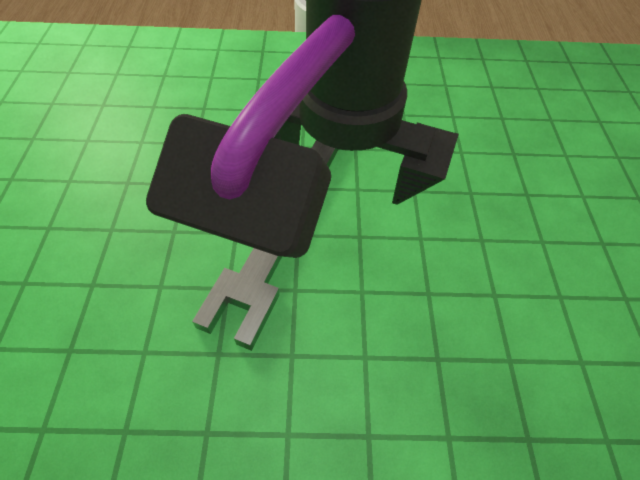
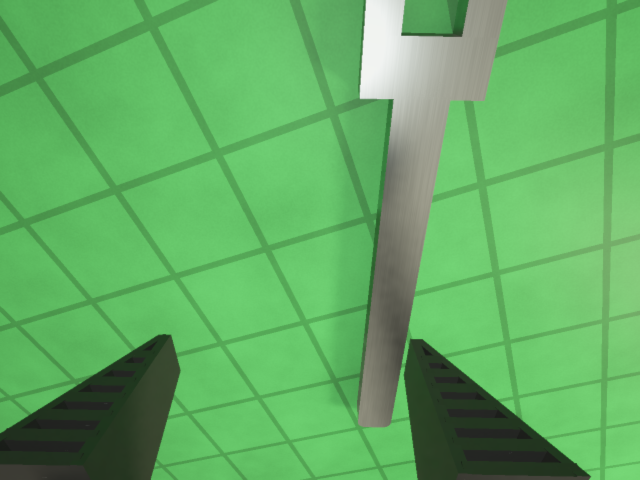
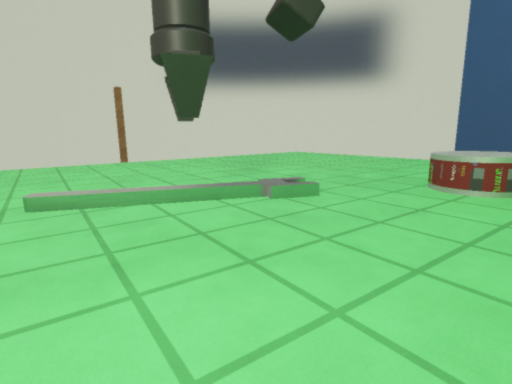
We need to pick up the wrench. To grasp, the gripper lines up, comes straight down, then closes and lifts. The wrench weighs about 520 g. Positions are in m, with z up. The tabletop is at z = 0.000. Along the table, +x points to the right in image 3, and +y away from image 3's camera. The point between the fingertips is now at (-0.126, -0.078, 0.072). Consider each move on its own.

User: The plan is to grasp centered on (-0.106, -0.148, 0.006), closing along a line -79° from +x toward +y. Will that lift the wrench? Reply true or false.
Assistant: false

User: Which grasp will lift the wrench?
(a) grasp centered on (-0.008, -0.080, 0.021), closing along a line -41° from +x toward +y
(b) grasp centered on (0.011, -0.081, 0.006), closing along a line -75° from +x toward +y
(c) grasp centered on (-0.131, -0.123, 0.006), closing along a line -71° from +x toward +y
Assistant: (c)

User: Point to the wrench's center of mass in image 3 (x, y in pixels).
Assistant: (196, 192)

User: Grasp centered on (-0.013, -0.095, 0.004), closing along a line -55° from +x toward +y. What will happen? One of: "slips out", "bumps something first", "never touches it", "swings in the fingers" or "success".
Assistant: swings in the fingers

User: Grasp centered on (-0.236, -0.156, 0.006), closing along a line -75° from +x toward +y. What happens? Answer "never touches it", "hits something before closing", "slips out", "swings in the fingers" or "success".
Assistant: swings in the fingers

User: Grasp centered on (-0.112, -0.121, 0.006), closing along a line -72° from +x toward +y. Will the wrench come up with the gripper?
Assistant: Yes

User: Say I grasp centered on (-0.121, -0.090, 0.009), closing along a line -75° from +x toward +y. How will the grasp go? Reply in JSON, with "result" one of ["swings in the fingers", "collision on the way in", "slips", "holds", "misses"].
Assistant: {"result": "collision on the way in"}

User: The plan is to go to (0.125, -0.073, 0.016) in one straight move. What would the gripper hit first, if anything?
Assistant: The can

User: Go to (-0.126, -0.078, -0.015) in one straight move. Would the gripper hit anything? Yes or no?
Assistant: Yes

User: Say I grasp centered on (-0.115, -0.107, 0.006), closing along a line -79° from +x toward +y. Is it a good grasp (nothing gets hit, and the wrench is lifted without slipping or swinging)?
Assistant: Yes.

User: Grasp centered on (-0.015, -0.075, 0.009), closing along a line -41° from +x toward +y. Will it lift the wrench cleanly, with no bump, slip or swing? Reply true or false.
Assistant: false

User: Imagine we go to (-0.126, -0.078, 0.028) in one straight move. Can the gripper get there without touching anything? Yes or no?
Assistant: Yes
